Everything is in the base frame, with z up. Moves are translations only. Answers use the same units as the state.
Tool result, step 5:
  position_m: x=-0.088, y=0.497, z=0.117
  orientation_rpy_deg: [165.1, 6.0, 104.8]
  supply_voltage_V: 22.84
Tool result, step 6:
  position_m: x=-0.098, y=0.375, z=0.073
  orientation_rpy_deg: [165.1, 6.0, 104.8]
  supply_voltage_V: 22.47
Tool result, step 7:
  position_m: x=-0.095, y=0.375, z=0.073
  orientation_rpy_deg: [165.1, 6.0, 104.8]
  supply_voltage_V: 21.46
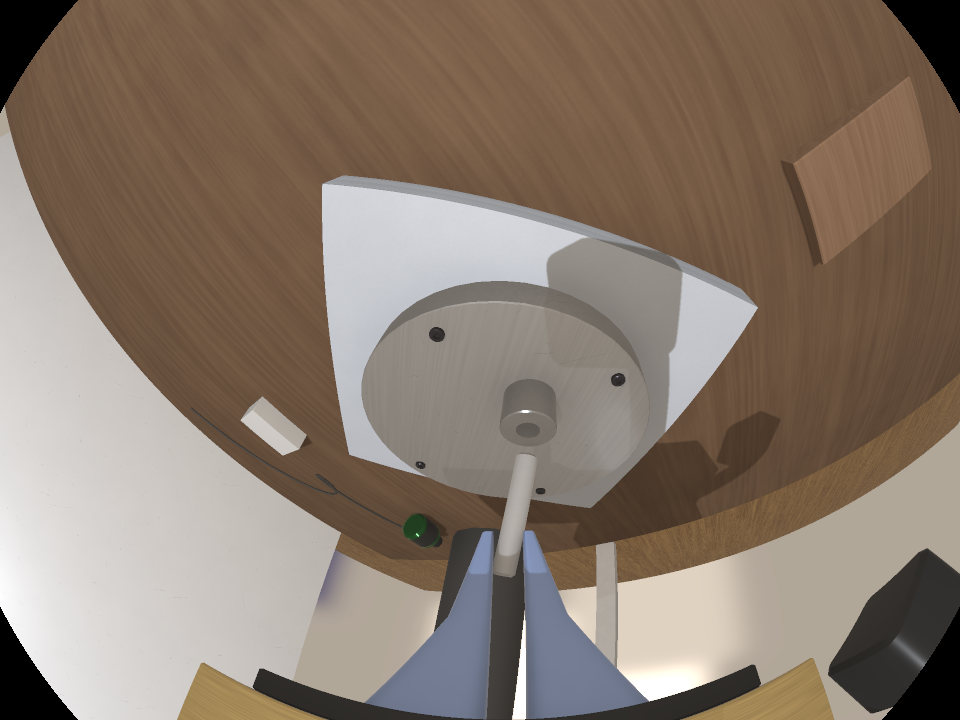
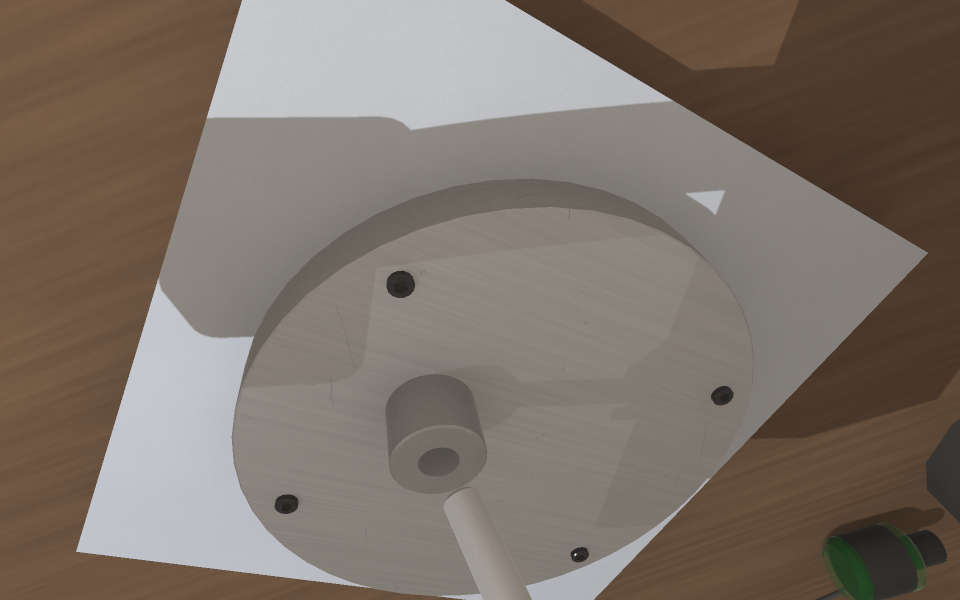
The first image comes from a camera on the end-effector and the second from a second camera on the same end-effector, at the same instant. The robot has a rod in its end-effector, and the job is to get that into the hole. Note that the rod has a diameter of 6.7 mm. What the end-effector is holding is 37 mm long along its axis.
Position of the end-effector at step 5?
x=-0.088, y=0.497, z=0.117
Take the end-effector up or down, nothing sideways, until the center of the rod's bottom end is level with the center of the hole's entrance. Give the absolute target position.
x=-0.095, y=0.375, z=0.065
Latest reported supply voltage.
21.46 V
